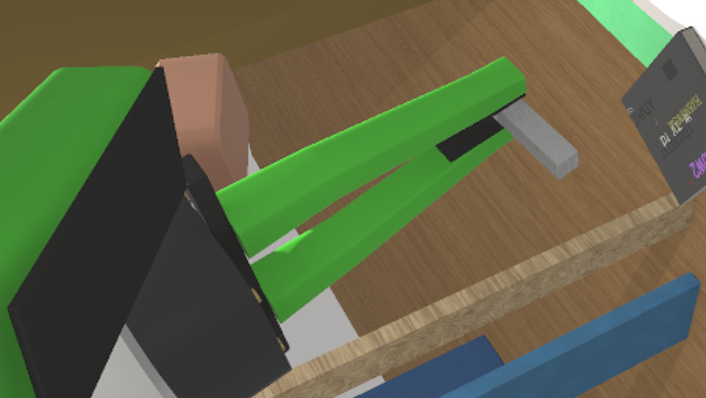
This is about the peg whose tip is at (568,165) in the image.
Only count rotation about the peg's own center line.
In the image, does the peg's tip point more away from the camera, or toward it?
toward
